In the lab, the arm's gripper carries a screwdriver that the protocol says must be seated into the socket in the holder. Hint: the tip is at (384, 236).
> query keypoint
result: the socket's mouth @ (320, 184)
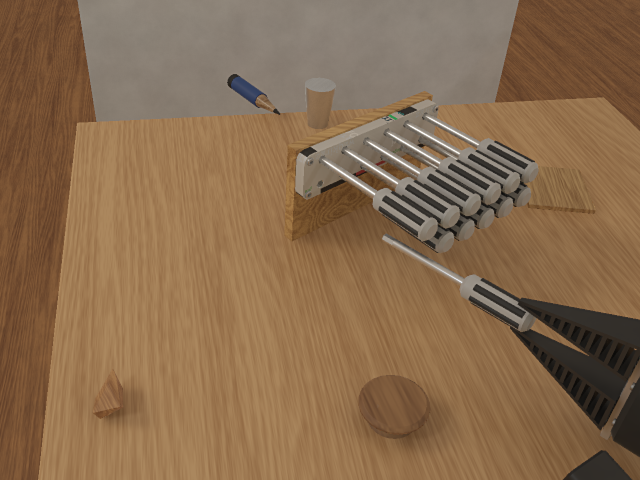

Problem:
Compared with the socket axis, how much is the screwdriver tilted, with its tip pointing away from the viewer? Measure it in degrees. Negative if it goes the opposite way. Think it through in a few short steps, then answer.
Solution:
If it were straight, the screwdriver would be seen about 60° from end-on
It's seen about 65° from end-on
Its rear end leans 65 - 60 = 5° away from the viewer, so its tip points toward the viewer
Answer: -5

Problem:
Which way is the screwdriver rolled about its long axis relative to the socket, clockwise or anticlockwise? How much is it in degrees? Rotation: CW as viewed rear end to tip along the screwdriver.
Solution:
Unclear from this view: probably between 32° clockwise and 18° anticlockwise. A closer look or another angle would help.

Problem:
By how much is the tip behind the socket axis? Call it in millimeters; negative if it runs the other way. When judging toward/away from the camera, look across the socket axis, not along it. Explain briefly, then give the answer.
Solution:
Tip at (384, 236), socket at (320, 184)
Gap along the axis ≈ 81.6 mm
Pushed straight in, it lands at (313, 187)
Its miss has a component of 3.8 px toward the viewer
Scale that way ≈ 0.73 px/mm
Offset = 3.8 / 0.73 = 5.2 mm
Answer: -5.2
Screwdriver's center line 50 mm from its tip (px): (438, 268)
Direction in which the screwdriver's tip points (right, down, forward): [-0.74, -0.46, 0.49]
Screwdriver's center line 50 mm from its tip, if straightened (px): (433, 271)
